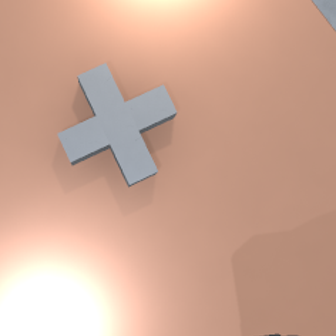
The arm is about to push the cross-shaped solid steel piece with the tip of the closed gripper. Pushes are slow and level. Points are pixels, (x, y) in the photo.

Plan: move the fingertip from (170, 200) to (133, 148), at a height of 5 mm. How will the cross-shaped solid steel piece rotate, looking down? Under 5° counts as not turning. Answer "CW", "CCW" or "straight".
straight
